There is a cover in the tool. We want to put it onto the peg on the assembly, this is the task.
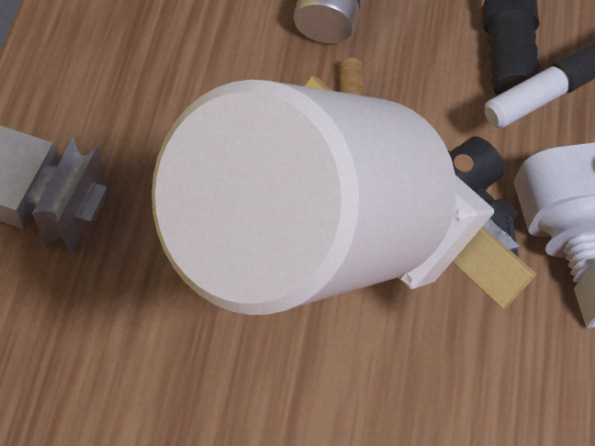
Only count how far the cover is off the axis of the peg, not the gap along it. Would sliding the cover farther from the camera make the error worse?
No
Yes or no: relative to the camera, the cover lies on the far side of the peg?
No
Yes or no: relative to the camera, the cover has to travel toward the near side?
No
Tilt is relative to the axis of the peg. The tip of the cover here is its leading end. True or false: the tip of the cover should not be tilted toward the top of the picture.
True
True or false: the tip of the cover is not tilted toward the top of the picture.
False
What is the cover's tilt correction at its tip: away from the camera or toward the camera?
The tip needs 2° toward the camera.
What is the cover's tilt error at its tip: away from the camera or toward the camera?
The tip is off by 2° away from the camera.
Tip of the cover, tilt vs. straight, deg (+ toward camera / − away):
-2°
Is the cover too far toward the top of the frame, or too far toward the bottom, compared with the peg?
Too far toward the bottom
